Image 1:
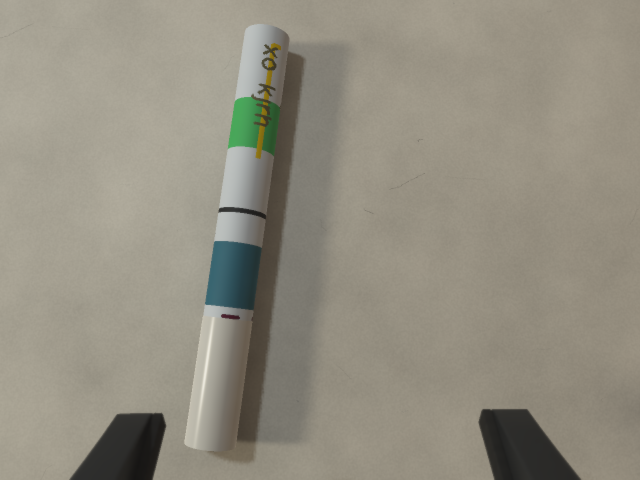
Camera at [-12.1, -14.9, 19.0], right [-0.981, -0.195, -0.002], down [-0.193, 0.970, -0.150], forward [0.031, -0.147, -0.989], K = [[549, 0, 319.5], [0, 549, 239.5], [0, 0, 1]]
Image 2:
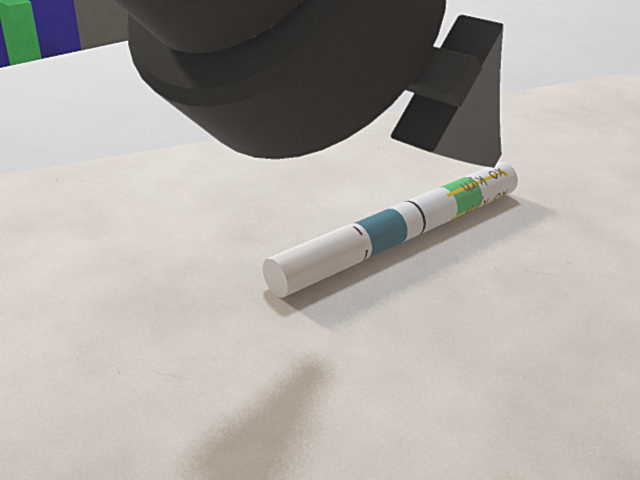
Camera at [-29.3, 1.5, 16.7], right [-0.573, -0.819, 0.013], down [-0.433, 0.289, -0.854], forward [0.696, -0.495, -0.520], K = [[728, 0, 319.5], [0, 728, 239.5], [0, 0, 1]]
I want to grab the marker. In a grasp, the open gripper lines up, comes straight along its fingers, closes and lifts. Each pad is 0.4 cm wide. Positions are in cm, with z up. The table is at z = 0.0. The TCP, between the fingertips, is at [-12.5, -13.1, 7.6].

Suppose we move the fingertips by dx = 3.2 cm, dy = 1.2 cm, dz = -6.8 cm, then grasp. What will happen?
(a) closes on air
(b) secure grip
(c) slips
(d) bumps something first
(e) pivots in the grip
b

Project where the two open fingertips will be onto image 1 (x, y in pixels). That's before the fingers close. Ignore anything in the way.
[117, 401] and [314, 399]
